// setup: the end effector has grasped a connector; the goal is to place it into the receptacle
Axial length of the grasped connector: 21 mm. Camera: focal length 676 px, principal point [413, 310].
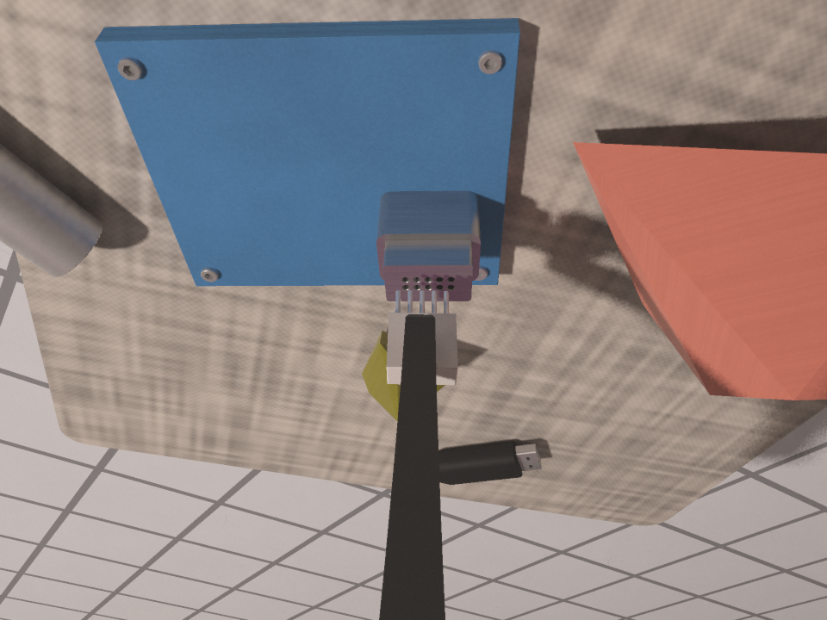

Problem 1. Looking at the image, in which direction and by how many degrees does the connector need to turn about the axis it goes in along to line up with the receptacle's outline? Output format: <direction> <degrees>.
counterclockwise 3
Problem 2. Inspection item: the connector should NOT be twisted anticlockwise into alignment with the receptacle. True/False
False
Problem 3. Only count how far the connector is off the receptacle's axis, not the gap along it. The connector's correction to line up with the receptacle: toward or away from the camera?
Away
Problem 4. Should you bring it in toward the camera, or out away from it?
Out away from it
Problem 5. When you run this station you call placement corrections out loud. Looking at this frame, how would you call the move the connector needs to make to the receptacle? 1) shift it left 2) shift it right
2
